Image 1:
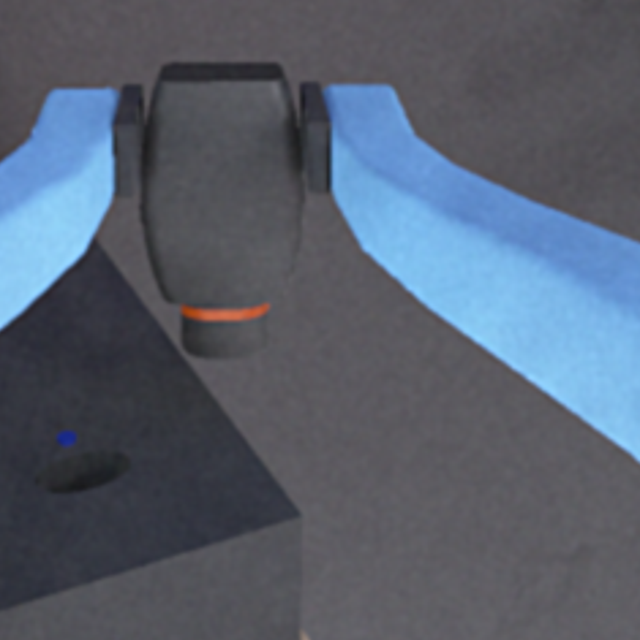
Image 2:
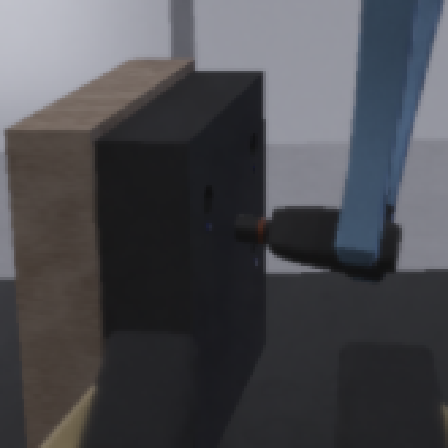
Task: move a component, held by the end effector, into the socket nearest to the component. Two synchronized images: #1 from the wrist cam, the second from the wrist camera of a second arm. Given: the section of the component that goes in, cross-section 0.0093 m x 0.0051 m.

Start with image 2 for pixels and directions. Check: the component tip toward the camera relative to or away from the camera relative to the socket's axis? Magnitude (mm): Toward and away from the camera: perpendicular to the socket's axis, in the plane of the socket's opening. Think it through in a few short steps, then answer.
Image 2: tip at (238,228), socket at (207,200)
Image 1: tip at (224,349), socket at (83,471)
Let g be the gap along the axis, d the offset away from image 2's camera, and s the offset downward in image 2
s ≈ 5.5 mm
In image 2 it looks 6.1 mm out along the axis: 0.98 g + 0.2 d = 6.1
In image 1 it looks 15.5 mm across the axis (right is positive): -1.0 d - 0.04 s = 15.5
Solving: g = 9.4 mm, d = -15.7 mm
So: Toward, 15.7 mm

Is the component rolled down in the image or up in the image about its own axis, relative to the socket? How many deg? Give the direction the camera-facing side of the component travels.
Up, 25°

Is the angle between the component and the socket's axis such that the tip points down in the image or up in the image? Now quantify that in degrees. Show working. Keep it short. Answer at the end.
Tip at (238,228)
30 mm back along its center line: (392,248)
If it were straight, that would be at (393,232)
The difference has a component of 15.5 px down in the image
At about 5.28 px/mm, that's 15.5 / 5.28 = 2.9 mm
Its rear end leans asin(2.9 / 30) = 6° that way, so its tip points up in the image
So: Up, 6°

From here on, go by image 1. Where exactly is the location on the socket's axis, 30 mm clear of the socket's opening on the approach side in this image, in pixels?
(74,211)

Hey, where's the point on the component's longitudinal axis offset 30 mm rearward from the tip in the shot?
(221,81)

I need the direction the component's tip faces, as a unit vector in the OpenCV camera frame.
[0.01, 0.98, 0.20]

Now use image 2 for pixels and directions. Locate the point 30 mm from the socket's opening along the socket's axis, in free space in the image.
(352,203)

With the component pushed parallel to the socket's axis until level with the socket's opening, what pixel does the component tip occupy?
(191,226)

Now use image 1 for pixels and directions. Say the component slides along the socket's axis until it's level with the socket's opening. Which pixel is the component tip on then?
(224,423)

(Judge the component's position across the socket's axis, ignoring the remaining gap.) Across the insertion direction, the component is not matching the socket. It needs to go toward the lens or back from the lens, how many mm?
Toward the lens, 7.1 mm.

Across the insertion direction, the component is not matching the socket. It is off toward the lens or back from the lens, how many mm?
Back from the lens, 7.1 mm.
